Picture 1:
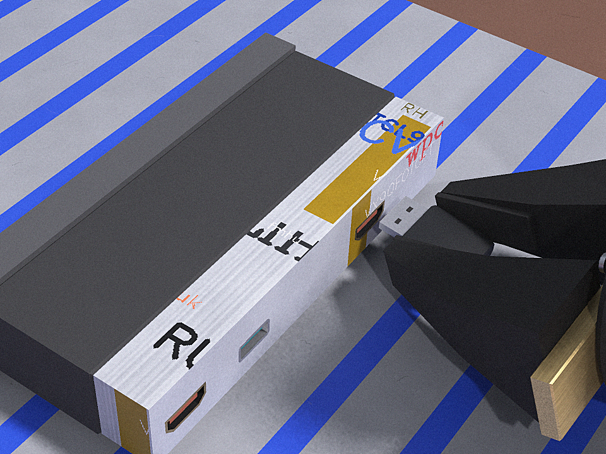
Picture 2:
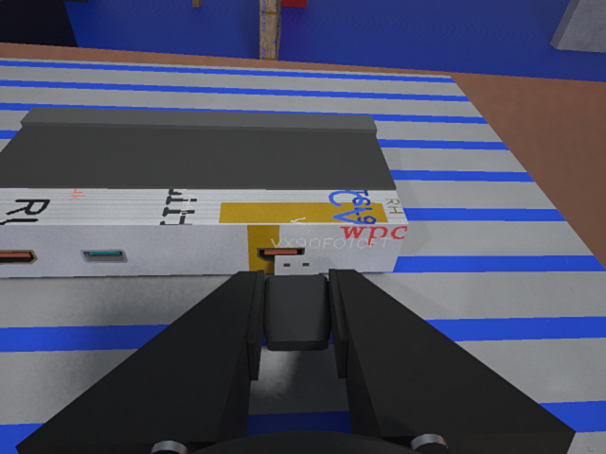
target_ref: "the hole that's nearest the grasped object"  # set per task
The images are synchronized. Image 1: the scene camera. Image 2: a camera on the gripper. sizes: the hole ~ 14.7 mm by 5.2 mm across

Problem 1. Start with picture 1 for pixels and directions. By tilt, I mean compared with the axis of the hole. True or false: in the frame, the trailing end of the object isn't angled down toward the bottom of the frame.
False
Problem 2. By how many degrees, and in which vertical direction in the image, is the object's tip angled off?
5° up
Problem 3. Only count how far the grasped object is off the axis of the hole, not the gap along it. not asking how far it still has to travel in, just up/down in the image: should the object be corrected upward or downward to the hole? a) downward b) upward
a
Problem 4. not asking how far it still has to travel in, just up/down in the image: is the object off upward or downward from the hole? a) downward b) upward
b
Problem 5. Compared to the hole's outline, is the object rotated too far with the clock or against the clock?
against
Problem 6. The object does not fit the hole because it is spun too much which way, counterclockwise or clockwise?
counterclockwise
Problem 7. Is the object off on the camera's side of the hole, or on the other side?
the other side
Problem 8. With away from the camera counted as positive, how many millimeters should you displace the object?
-1.4 mm
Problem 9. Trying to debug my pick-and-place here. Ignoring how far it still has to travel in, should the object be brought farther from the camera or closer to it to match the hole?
Closer
